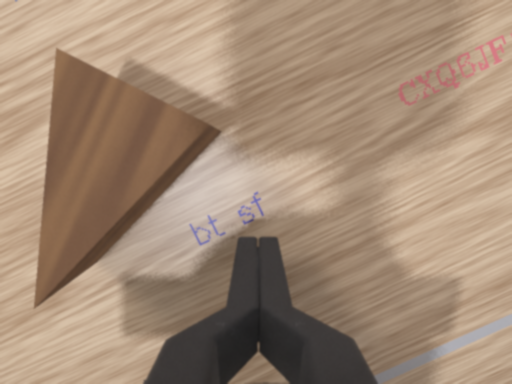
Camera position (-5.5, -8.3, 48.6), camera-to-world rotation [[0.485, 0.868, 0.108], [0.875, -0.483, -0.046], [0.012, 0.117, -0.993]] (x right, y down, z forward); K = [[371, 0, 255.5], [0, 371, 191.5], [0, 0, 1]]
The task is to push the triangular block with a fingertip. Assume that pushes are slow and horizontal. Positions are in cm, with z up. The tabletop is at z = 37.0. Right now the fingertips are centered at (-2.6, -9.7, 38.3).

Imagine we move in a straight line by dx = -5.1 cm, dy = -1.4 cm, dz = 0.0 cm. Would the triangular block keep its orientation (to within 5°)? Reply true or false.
false

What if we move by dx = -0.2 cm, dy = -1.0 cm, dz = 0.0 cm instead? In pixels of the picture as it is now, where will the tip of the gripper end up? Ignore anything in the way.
(222, 271)

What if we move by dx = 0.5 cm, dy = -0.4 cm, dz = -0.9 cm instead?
(254, 273)
